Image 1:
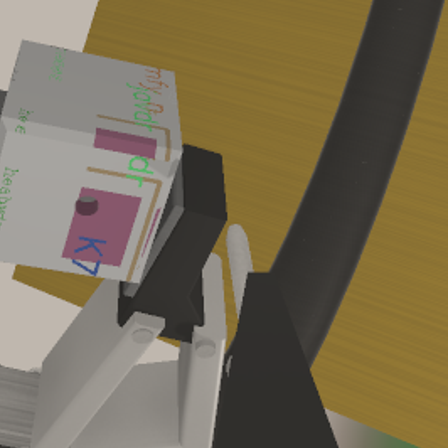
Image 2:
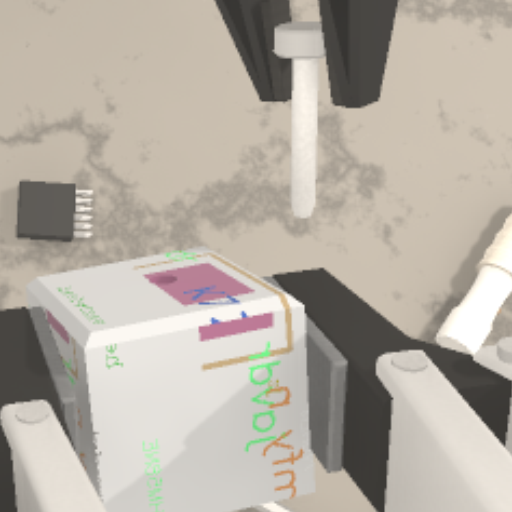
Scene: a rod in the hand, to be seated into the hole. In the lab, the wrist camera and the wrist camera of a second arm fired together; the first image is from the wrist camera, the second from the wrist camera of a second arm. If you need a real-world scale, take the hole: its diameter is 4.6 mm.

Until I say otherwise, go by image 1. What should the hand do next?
Swing the rod's tail end 5° towards the camera, pivoting on its tip. Move the rod 28.1 mm left and 4.5 mm towards the camera. Then push it straight in.
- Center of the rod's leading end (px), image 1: [235, 229]
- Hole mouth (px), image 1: [86, 206]
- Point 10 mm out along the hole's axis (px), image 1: [84, 241]
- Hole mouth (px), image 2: [162, 279]
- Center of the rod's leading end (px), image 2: [302, 215]
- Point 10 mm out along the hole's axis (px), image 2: [157, 221]
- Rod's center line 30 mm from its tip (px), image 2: [306, 43]
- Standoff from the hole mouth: 5.1 mm
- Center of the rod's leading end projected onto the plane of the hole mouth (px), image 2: [304, 243]
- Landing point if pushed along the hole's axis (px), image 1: [231, 212]
